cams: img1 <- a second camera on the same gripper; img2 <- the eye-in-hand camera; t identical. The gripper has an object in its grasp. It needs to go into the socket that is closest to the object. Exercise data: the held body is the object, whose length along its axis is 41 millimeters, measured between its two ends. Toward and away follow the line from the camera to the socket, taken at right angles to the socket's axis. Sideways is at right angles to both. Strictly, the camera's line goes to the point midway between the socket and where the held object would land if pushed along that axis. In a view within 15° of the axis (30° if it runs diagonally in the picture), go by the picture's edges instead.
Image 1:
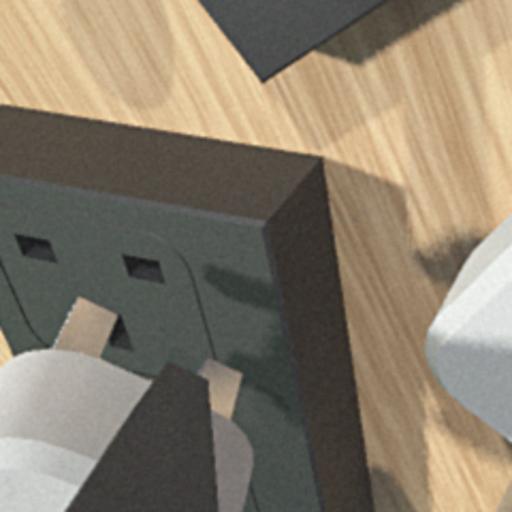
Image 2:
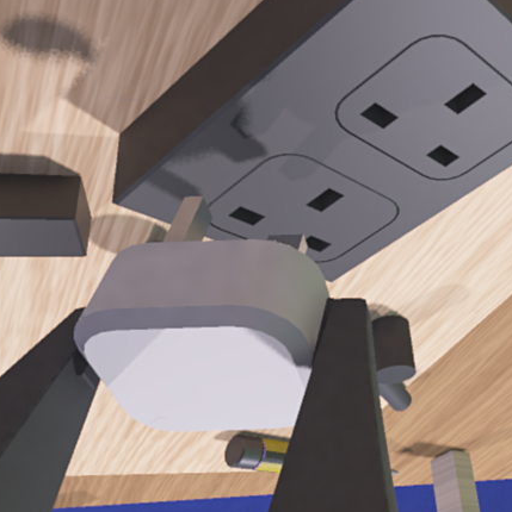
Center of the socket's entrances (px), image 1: (104, 300)
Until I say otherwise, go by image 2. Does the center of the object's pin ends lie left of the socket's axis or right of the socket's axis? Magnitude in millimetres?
Left, 12 mm
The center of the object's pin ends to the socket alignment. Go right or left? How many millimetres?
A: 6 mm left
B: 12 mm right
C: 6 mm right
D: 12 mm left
B
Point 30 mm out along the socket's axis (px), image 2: (312, 312)
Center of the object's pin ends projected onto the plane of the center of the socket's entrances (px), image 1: (184, 320)
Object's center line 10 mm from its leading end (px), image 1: (121, 416)
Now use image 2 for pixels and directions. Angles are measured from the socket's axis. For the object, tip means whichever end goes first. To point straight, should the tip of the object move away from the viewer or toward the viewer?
toward
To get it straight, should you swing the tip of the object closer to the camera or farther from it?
closer
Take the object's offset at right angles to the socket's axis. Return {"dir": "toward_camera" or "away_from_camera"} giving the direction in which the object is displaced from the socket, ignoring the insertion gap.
{"dir": "toward_camera"}
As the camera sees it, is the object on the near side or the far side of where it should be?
the near side
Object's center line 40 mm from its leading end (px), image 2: (205, 379)
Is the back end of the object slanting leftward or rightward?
It slants leftward.
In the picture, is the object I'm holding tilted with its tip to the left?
No
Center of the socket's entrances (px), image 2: (306, 213)
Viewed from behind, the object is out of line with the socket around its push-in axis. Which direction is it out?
Clockwise
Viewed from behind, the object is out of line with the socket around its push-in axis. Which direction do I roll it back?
Counterclockwise
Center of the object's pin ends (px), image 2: (256, 240)
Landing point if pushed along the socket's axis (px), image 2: (255, 188)
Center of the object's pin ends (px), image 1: (137, 376)
